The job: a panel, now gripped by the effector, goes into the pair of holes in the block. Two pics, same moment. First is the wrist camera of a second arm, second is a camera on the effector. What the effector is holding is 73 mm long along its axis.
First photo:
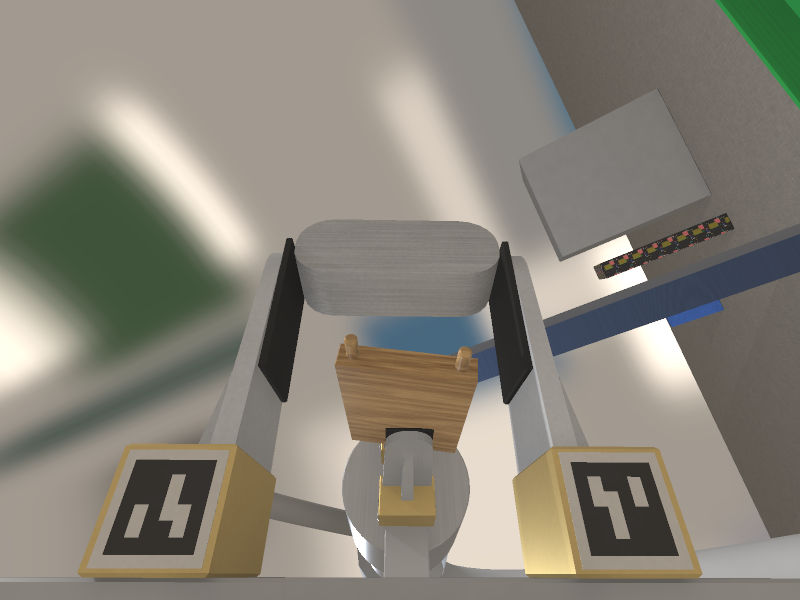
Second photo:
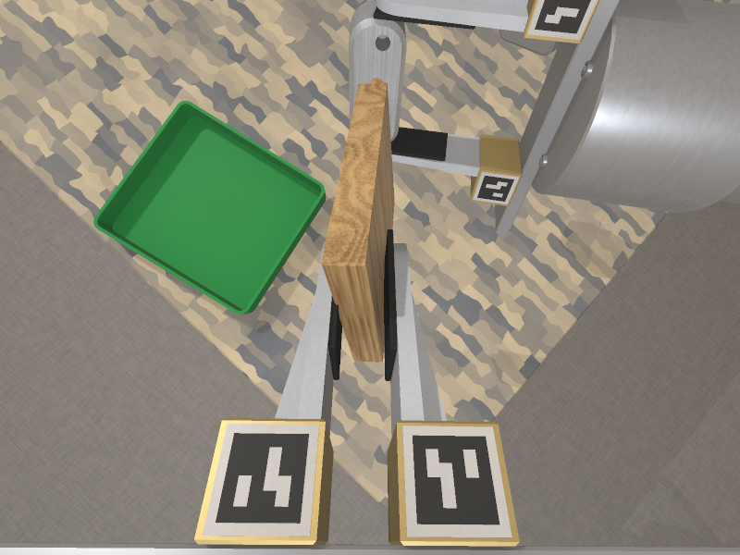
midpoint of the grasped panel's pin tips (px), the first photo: [407, 344]
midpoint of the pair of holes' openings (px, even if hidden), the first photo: [397, 297]
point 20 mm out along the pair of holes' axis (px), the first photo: [396, 344]
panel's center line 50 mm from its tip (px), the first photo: [404, 415]
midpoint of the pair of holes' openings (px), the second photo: [380, 93]
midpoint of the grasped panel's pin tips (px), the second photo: [381, 133]
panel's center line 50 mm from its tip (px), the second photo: [367, 244]
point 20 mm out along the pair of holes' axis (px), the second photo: [380, 125]
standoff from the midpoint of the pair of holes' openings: 19.6 mm
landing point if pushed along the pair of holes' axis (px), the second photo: [380, 102]
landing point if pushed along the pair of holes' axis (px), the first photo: [409, 298]

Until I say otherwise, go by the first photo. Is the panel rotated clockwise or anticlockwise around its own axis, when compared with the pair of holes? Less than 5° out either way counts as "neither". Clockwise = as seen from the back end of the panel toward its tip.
anticlockwise

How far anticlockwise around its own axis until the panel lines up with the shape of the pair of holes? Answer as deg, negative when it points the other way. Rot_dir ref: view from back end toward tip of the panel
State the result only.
-7

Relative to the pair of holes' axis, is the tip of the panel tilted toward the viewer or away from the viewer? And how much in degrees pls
toward, 5°

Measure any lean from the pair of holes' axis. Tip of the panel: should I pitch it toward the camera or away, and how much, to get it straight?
Away, 5°

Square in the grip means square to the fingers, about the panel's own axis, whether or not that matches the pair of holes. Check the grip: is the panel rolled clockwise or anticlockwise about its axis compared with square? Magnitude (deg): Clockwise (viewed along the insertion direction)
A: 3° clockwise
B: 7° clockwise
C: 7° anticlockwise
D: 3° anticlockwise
C

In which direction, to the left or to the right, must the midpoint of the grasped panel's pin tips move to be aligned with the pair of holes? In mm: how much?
left, 3.2 mm

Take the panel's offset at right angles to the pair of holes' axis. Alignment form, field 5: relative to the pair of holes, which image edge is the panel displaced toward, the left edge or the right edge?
Right edge
